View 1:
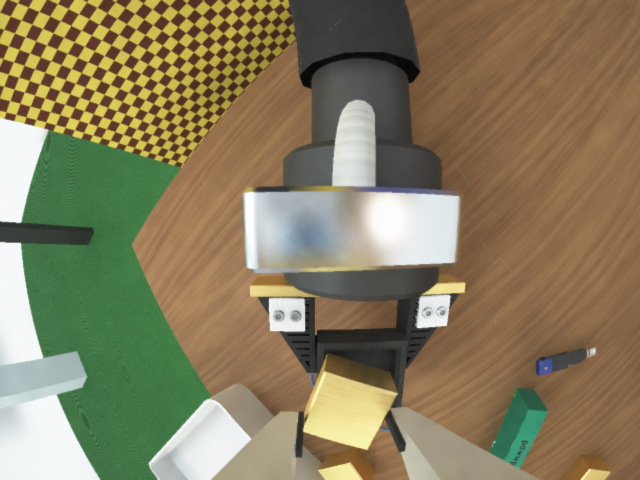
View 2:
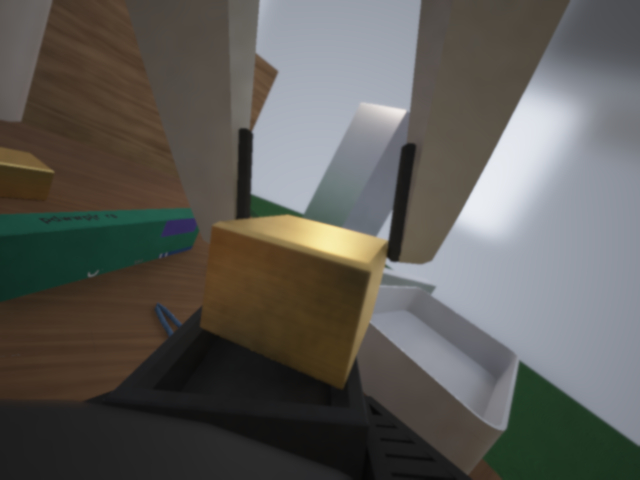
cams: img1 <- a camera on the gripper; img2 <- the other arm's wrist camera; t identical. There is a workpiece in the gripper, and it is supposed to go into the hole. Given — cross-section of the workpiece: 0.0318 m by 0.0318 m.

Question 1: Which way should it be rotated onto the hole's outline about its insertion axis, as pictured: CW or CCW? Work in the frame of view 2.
CCW
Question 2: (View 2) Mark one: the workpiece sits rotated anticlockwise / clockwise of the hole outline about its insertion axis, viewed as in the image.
clockwise
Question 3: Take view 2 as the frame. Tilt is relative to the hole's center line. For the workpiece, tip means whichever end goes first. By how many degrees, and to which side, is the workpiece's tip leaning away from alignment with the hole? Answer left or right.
6 degrees, left
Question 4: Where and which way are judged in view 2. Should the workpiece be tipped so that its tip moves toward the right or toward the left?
Its tip should move toward the right.
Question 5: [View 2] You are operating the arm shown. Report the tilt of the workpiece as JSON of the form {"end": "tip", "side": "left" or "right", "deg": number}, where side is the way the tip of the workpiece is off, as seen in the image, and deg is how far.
{"end": "tip", "side": "left", "deg": 6}
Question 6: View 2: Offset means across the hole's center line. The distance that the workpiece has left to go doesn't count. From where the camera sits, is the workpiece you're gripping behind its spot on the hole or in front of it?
Behind
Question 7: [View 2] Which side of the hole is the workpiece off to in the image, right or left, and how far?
Right, 7.8 mm
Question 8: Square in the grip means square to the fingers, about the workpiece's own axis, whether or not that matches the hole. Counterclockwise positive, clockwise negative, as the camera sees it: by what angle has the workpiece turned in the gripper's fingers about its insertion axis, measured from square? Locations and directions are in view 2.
-19°
